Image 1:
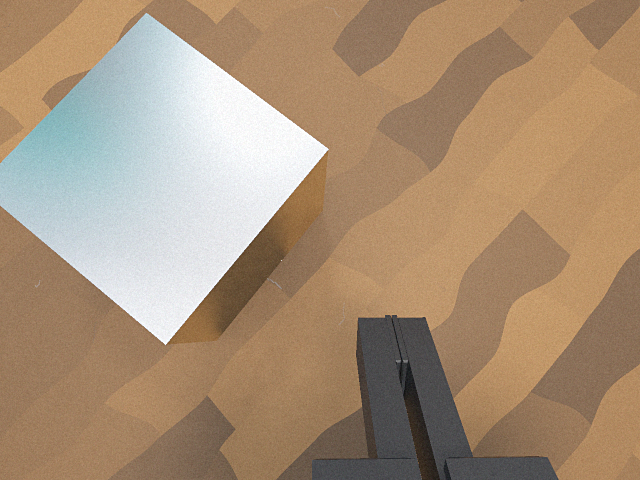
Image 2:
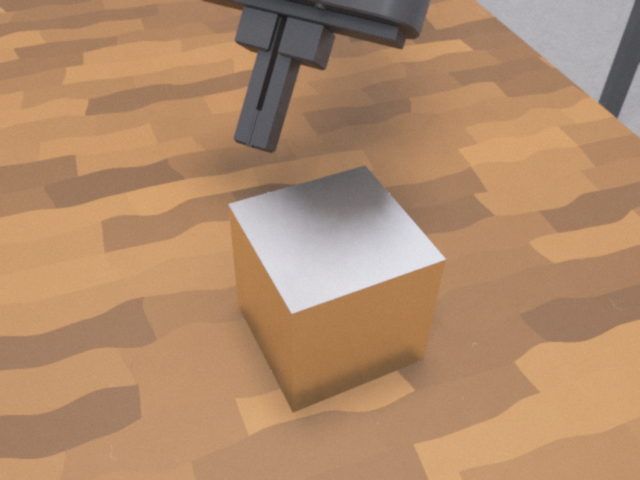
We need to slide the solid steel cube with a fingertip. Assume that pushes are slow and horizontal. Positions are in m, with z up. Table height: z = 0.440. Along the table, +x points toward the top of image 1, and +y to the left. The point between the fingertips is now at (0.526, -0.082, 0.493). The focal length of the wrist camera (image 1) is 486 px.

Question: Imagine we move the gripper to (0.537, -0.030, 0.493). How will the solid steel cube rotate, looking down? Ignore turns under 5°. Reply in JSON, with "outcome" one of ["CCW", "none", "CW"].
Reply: {"outcome": "CW"}
